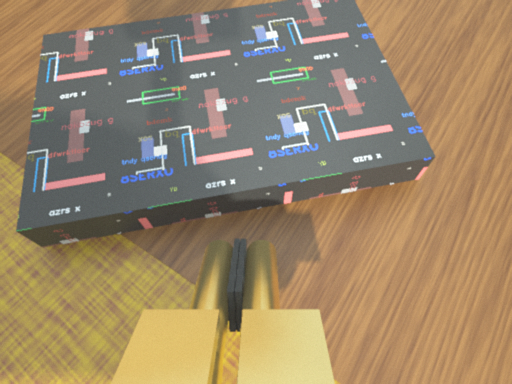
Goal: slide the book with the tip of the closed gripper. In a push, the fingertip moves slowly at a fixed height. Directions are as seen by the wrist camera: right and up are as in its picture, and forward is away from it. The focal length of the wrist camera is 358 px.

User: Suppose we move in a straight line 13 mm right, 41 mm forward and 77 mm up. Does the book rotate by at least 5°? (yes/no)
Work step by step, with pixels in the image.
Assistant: The push goes from (241, 256) to (267, 102).
In the image, it goes mostly up.
The center of mass is at (217, 101).
The push's line passes right of the center of mass.
Pushing up, right of the center of mass, turns it counterclockwise.
Answer: yes

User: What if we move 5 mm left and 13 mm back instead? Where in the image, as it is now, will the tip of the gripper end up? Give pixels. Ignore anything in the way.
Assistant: (227, 262)

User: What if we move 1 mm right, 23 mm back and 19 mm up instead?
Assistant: (240, 215)
